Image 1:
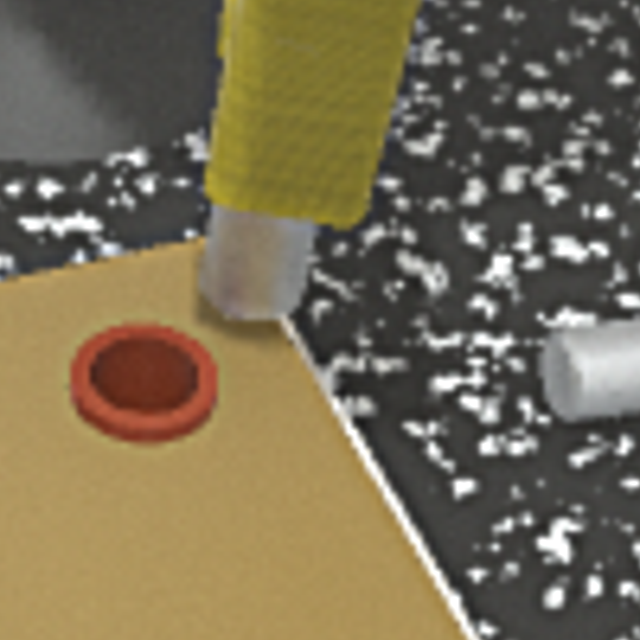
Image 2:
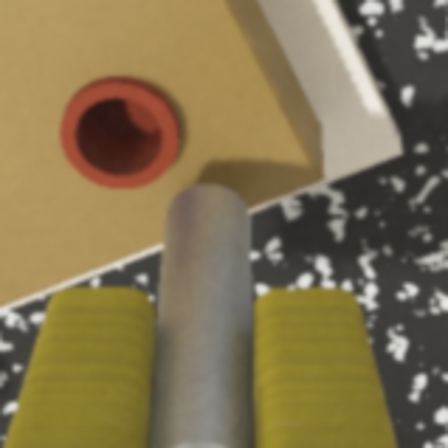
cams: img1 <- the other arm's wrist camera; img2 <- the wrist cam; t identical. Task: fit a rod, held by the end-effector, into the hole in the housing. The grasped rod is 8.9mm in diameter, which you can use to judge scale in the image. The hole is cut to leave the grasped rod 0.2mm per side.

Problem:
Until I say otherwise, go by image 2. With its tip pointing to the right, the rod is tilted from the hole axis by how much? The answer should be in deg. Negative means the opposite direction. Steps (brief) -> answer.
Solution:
Tip at (207, 216)
30 mm back along its center line: (202, 420)
If it were straight, that would be at (186, 403)
The difference has a component of 19.4 px to the right
At about 11.83 px/mm, that's 19.4 / 11.83 = 1.6 mm
Its rear end leans asin(1.6 / 30) = 3° that way, so its tip points to the left
Answer: -3
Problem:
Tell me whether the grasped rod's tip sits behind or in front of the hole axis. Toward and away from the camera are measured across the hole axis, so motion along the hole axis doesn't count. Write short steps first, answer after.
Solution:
Image 2: tip at (207, 216), hole at (118, 137)
Image 1: tip at (249, 290), hole at (144, 374)
Let g be the gap along the axis, d the offset away from image 2's camera, and s the offset to the right in image 2
s ≈ 10.7 mm
In image 2 it looks 5.5 mm out along the axis: 0.48 g + 0.87 d - 0.08 s = 5.5
In image 1 it looks 8.0 mm out along the axis: 0.71 g - 0.15 d + 0.69 s = 8.0
Solving: g = 2.2 mm, d = 6.1 mm
Answer: behind
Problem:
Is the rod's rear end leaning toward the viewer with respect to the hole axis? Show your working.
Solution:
Tip at (207, 216)
30 mm back along its center line: (202, 420)
If it were straight, that would be at (186, 403)
The difference has a component of 14.8 px away from the viewer
At about 8.86 px/mm, that's 14.8 / 8.86 = 1.7 mm
Its rear end leans asin(1.7 / 30) = 3° that way, so its tip points toward the viewer
Answer: no
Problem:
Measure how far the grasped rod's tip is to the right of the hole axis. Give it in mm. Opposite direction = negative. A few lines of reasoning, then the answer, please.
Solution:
Tip at (207, 216), hole at (118, 137)
Gap along the axis ≈ 2.1 mm
Pushed straight in, it lands at (209, 206)
Its miss has a component of 101.4 px to the right
Scale that way ≈ 9.49 px/mm
Offset = 101.4 / 9.49 = 10.7 mm
Answer: 10.7
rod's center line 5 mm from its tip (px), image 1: (258, 246)
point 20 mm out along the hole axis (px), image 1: (160, 192)
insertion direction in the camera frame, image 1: [-0.01, 0.73, 0.69]
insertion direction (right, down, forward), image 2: [0.04, -0.52, 0.85]
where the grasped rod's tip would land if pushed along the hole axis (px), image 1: (246, 308)
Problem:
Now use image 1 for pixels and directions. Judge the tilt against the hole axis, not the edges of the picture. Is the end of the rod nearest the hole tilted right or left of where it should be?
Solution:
left
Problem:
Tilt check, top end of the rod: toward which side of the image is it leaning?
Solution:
Right
